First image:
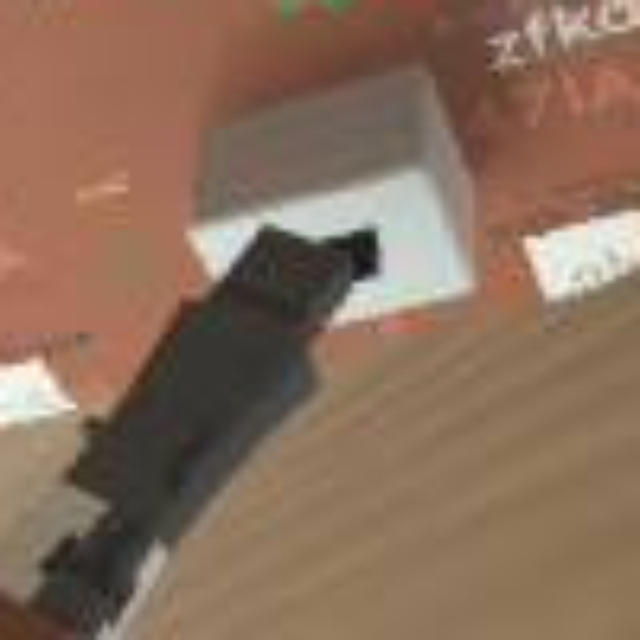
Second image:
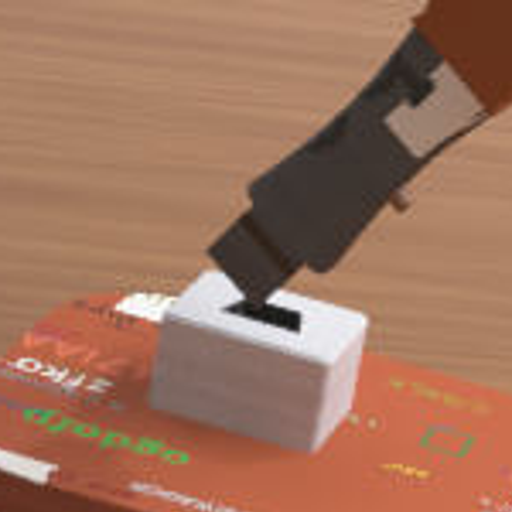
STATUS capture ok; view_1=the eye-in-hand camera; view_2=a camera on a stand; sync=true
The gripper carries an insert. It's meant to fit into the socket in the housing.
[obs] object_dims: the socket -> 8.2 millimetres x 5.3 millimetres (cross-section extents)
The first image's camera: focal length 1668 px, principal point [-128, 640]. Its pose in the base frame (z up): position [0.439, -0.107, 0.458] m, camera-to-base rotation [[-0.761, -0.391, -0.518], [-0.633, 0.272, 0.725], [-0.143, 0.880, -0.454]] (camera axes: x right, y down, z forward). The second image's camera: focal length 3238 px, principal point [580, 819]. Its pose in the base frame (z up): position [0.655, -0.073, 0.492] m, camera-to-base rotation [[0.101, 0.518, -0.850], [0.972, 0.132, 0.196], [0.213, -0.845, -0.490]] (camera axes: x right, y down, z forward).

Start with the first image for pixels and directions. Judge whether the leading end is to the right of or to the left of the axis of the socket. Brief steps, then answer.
Leading end at [315, 259], socket at [331, 263]
Gap along the axis ≈ 5.9 mm
Pushed straight in, it lands at [317, 191]
Its miss has a component of 16.0 px to the left
Scale that way ≈ 14.78 px/mm
Offset = 16.0 / 14.78 = 1.1 mm
Answer: Left
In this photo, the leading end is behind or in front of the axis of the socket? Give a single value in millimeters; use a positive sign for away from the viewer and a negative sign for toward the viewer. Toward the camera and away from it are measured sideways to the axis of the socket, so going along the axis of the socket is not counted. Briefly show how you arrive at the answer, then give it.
The first image: leading end at [315, 259], socket at [331, 263]
The second image: leading end at [240, 275], socket at [267, 313]
Let g be the gap along the axis, d the offset away from the first image's camera, and s the offset to the right in the first image
s ≈ -1.1 mm
In the first image it looks -0.3 mm out along the axis: 0.76 g + 0.65 d = -0.3
In the second image it looks -3.1 mm across the axis (right is positive): 0.54 d - 0.84 s = -3.1
Solving: g = 6.0 mm, d = -7.5 mm
Answer: -7.5
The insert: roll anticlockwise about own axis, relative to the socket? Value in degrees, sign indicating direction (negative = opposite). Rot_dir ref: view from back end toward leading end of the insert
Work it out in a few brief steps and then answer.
Across its leading end, its midline runs from [273, 244] to [360, 274]
Matched to the socket, that would run from [275, 249] to [358, 269]
So it's rolled about 8° clockwise
Answer: -8
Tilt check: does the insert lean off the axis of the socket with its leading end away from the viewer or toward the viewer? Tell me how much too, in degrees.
Toward, 8 degrees
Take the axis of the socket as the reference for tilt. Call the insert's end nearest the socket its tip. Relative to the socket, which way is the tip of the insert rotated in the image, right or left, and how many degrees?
Right, 33 degrees
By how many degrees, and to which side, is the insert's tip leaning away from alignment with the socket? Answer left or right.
33 degrees, right
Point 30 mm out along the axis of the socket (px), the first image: [323, 628]
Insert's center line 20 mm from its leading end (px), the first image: [137, 486]
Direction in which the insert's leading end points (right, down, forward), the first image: [0.62, -0.77, 0.15]
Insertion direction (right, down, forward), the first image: [0.14, -0.88, 0.45]
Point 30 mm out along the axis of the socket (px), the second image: [321, 10]
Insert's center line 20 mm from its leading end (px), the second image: [380, 141]
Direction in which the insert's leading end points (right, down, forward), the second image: [-0.68, 0.51, 0.52]
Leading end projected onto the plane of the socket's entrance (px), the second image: [230, 333]
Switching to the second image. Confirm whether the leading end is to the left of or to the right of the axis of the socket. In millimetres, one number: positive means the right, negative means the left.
-3.1
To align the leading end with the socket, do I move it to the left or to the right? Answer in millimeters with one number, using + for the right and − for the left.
3.1
